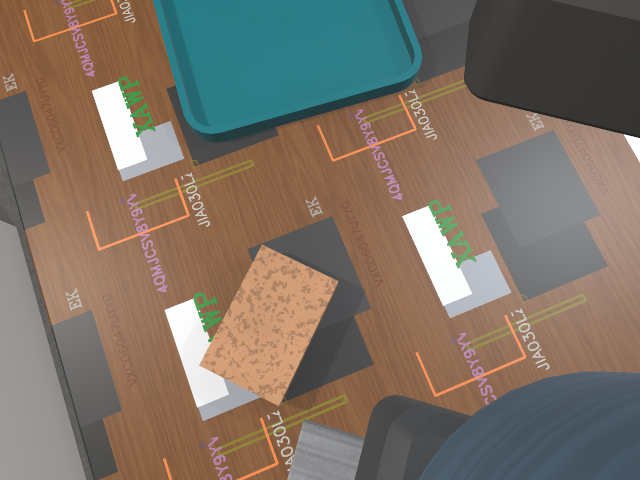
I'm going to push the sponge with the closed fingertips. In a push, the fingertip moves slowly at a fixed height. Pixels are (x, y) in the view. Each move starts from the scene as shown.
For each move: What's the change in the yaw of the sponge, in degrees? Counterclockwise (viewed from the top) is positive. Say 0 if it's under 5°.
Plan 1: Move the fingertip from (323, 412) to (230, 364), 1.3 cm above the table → -43
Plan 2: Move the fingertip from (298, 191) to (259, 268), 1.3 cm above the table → 13
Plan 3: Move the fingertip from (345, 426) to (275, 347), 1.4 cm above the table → -10
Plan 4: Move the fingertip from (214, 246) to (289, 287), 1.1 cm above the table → -32
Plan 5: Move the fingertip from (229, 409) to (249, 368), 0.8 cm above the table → 0
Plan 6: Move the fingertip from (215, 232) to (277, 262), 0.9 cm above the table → -19
